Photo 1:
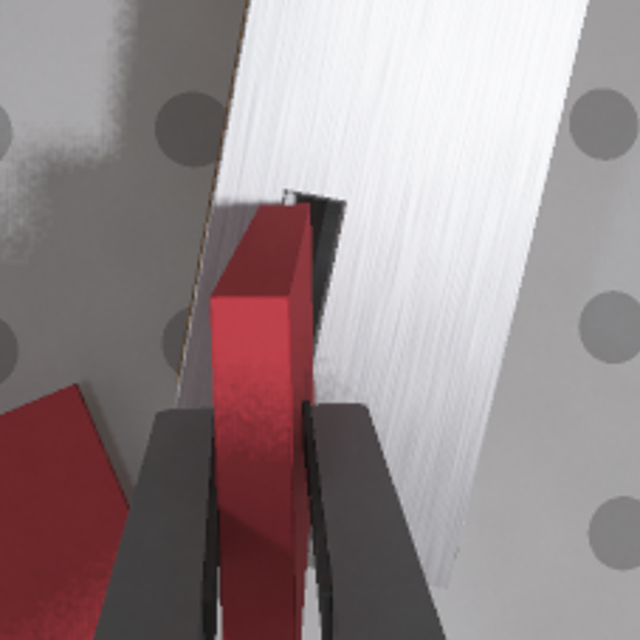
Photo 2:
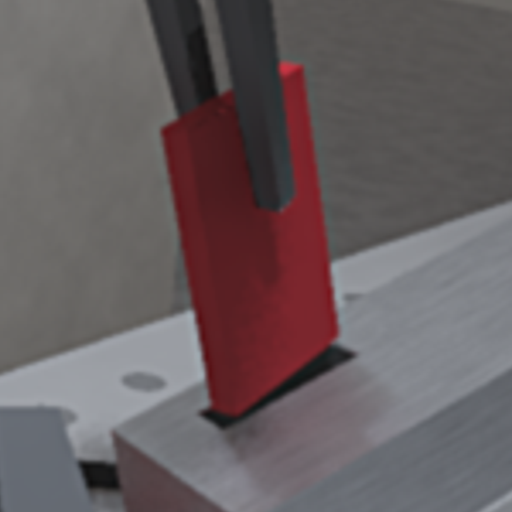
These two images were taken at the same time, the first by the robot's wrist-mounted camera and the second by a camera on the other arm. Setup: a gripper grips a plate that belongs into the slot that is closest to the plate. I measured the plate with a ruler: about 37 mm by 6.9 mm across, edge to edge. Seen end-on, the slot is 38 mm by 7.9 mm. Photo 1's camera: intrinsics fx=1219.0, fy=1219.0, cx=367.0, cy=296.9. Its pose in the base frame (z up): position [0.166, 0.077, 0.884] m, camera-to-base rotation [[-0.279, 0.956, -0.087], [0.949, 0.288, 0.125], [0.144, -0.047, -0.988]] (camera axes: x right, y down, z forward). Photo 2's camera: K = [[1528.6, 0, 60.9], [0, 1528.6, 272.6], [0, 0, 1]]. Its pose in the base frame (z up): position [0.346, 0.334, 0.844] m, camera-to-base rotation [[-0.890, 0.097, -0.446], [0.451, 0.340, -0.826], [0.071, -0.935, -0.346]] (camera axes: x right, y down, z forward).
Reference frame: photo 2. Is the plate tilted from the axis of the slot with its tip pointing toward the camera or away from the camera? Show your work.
Tip at [277, 372]
50 mm back along its center line: [243, 159]
If it were straight, that would be at [254, 164]
The difference has a component of 7.1 px away from the camera
At about 2.15 px/mm, that's 7.1 / 2.15 = 3.3 mm
Its tail end leans asin(3.3 / 50) = 4° that way, so its tip points toward the camera
Final answer: toward
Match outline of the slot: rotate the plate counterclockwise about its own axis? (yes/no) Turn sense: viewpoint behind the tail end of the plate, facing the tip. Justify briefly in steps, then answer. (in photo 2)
Across its tip, its midline runs from [264, 369] to [290, 375]
Matched to the slot, that would run from [267, 367] to [287, 377]
So it's rolled about 12° counterclockwise
Final answer: no
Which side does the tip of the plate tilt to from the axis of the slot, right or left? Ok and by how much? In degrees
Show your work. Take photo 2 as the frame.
Tip at [277, 372]
50 mm back along its center line: [243, 159]
If it were straight, that would be at [254, 164]
The difference has a component of 10.5 px left
At about 5.01 px/mm, that's 10.5 / 5.01 = 2.1 mm
Its tail end leans asin(2.1 / 50) = 2° that way, so its tip points right
Final answer: right, 2°
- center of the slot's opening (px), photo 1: [289, 328]
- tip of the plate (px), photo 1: [288, 334]
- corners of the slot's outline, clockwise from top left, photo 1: [287, 193], [342, 204], [290, 456], [237, 447]
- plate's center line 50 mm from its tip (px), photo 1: [265, 449]
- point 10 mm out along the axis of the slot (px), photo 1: [291, 346]
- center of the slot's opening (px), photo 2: [279, 383]
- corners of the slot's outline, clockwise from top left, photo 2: [199, 413], [332, 341], [357, 354], [223, 428]
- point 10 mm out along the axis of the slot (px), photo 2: [275, 344]
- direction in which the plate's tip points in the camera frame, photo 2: [0.20, 0.89, 0.41]
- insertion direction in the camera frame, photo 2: [0.16, 0.86, 0.48]
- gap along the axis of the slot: 2.9 mm
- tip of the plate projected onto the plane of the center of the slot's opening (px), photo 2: [278, 383]
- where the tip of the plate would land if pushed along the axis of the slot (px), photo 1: [287, 329]
